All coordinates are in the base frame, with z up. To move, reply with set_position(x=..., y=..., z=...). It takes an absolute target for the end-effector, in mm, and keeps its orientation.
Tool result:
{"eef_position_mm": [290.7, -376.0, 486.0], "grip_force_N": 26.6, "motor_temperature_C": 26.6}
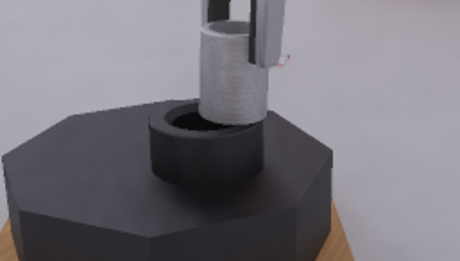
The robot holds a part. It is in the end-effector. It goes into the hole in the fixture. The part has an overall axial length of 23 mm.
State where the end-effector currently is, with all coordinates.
[290.7, -376.0, 486.0]
